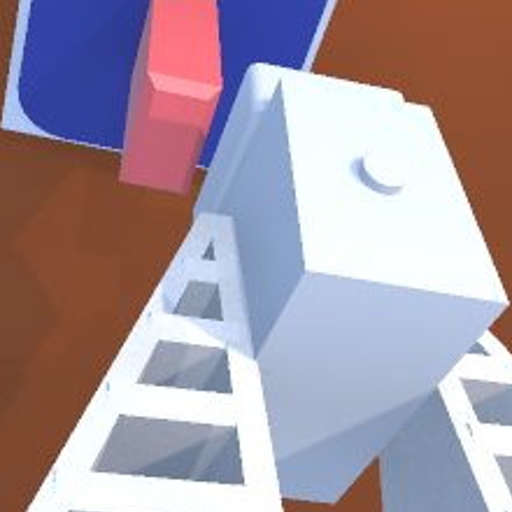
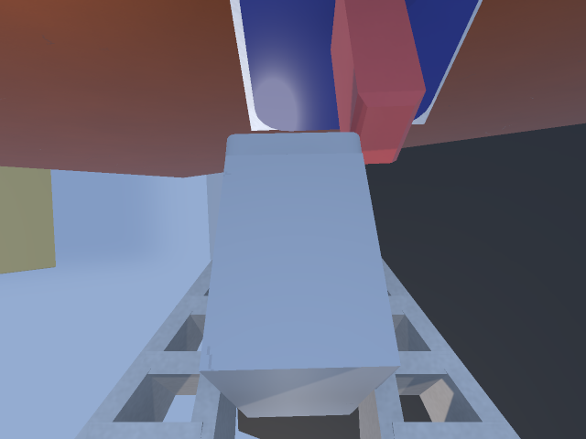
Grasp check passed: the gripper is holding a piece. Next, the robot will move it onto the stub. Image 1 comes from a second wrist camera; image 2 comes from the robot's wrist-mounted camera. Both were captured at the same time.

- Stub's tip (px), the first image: [168, 142]
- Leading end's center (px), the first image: [290, 158]
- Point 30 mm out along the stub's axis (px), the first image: [162, 278]
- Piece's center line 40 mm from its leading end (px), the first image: [322, 408]
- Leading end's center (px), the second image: [294, 189]
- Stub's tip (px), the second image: [380, 138]
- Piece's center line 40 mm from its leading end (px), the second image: [299, 400]
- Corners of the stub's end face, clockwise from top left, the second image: [367, 107], [414, 105], [391, 162], [353, 164]
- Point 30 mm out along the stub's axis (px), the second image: [405, 284]
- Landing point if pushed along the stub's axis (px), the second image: [292, 160]
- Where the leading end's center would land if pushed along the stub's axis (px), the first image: [285, 131]
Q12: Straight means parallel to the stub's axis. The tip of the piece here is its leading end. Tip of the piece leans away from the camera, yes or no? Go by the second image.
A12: Yes
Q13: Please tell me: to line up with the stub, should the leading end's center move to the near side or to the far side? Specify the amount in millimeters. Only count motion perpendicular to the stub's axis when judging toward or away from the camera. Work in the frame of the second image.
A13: Near side, 4.0 mm
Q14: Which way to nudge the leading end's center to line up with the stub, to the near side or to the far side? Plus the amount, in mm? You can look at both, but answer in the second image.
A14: Near side, 4.0 mm
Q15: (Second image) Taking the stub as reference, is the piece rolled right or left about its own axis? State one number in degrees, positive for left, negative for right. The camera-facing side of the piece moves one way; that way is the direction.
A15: -0.1
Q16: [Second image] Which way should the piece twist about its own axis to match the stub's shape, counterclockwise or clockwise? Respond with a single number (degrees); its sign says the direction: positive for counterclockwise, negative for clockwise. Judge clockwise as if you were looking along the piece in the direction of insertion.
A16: 0.1
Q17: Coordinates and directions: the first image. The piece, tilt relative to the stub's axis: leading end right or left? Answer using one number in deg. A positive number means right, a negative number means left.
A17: 1.0
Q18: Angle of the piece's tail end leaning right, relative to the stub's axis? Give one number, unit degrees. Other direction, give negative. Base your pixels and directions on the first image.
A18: -1.0
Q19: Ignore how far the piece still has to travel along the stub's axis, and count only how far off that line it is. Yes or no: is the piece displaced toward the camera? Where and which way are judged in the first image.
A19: Yes
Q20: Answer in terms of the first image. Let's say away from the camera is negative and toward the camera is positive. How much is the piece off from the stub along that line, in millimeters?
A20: +0.7 mm
